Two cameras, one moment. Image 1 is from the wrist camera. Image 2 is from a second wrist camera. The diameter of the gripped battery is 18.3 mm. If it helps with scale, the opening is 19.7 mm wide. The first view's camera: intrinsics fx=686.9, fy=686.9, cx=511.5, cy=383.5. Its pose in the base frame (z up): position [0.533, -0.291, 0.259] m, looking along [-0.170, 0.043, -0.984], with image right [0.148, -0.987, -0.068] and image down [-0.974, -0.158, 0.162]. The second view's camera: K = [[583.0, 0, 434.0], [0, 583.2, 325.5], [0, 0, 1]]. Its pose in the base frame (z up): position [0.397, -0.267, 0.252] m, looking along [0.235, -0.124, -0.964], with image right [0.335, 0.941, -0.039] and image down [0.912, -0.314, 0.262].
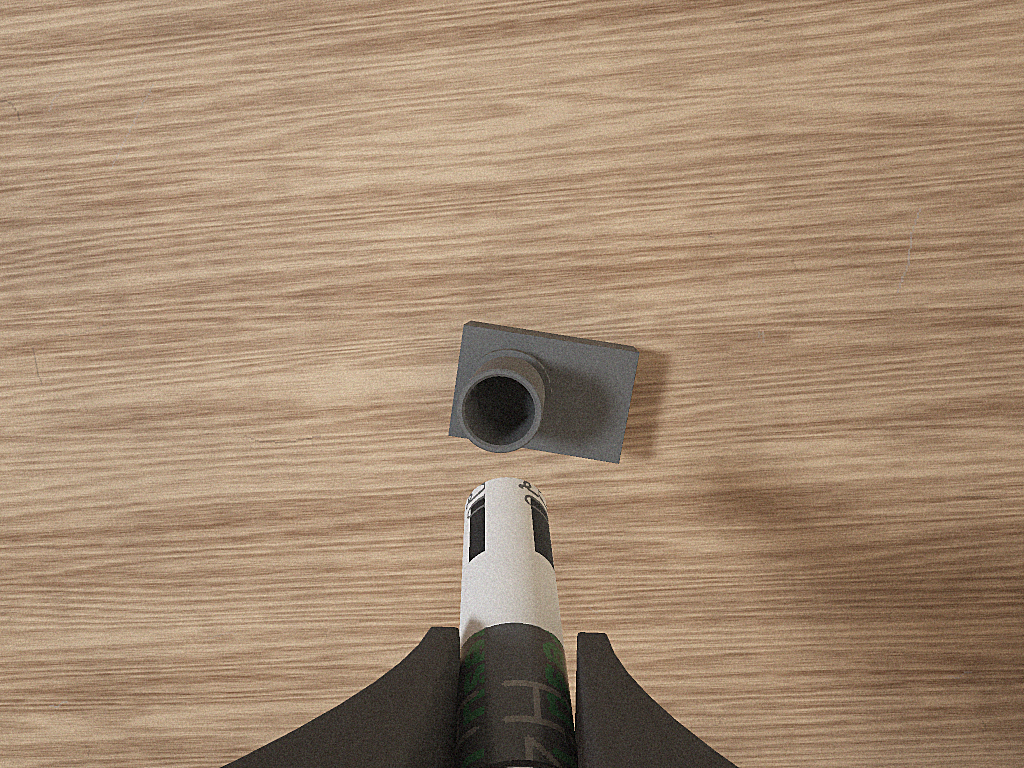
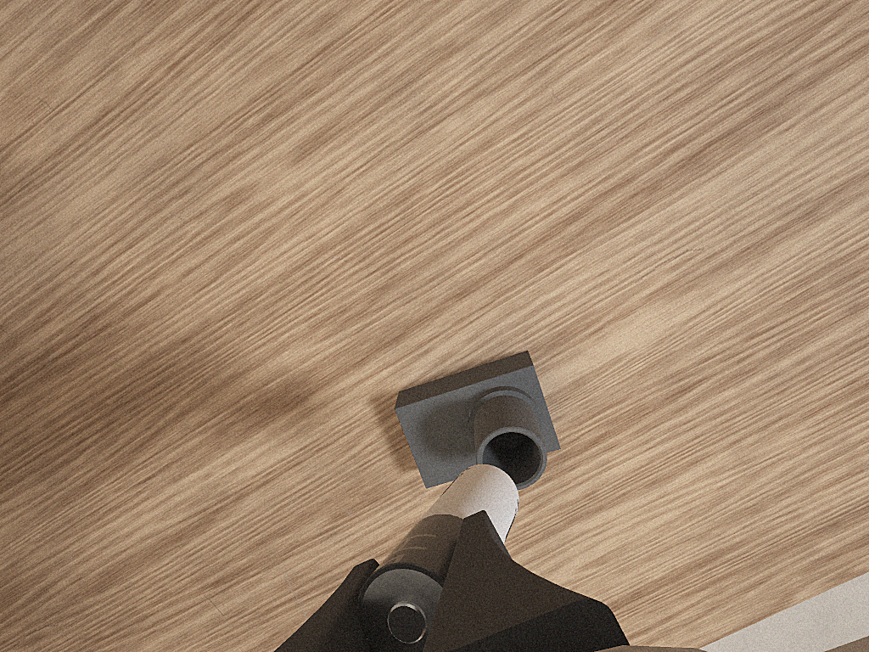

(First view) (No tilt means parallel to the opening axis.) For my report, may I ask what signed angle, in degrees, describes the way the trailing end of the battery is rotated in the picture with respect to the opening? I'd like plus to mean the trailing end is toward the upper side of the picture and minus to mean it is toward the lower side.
-19°
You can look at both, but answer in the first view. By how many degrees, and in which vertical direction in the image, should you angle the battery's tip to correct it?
19° down
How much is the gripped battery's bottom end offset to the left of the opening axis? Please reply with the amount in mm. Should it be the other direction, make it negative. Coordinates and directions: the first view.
-4.9
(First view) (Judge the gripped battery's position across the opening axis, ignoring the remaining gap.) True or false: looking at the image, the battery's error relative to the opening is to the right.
True
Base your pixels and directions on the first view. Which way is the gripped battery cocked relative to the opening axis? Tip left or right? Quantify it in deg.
Left, 6°
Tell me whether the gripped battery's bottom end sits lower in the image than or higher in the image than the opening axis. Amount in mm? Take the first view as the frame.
Lower, 14.0 mm
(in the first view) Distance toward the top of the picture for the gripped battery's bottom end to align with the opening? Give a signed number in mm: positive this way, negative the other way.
14.0
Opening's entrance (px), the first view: (499, 411)
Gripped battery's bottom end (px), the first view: (505, 509)
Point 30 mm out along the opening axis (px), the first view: (488, 437)
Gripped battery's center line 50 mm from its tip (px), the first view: (513, 708)
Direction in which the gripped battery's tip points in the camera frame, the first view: [-0.03, -0.47, 0.88]
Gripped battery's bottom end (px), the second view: (485, 497)
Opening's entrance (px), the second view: (511, 459)
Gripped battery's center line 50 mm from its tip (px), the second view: (434, 579)
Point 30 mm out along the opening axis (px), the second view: (520, 510)
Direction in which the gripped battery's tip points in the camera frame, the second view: [0.27, -0.02, 0.96]
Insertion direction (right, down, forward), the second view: [0.04, -0.26, 0.96]
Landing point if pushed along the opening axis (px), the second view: (479, 432)
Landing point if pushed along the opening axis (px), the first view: (516, 460)
